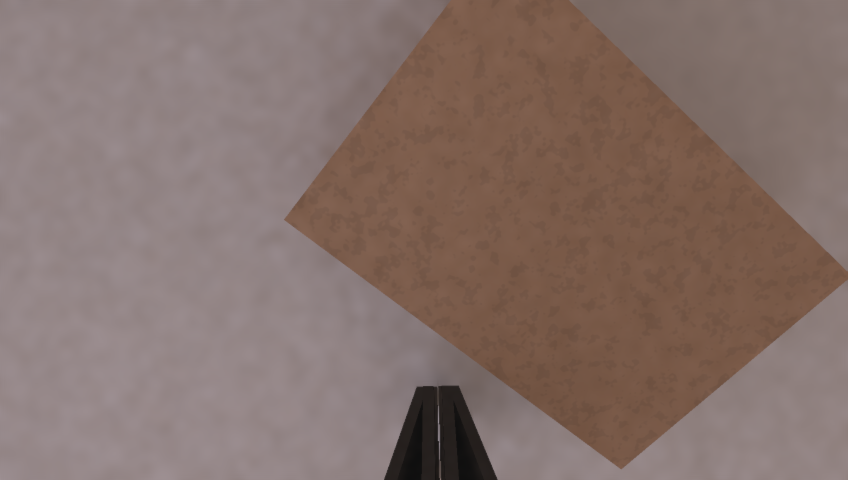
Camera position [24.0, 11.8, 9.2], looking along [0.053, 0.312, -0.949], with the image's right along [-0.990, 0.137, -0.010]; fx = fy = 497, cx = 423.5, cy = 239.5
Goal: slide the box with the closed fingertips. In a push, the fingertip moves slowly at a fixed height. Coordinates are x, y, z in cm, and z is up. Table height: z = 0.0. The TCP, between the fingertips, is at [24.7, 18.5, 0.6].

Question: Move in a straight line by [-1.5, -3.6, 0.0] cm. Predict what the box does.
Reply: It slides, and turns clockwise by about 10° (seen from above).

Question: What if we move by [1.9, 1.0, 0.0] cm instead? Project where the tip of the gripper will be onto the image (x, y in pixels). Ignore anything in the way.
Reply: [359, 466]
